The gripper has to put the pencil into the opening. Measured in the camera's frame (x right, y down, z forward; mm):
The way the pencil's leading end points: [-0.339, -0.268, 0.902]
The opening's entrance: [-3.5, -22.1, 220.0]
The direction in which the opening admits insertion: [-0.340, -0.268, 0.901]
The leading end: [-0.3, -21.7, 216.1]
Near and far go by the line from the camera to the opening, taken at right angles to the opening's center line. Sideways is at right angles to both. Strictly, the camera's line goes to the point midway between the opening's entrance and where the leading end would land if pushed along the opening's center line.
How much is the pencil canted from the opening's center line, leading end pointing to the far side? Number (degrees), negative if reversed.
0

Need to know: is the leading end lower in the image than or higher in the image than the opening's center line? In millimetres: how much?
1.5 mm higher

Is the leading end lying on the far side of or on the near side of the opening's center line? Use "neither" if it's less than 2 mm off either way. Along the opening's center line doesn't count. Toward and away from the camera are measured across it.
neither
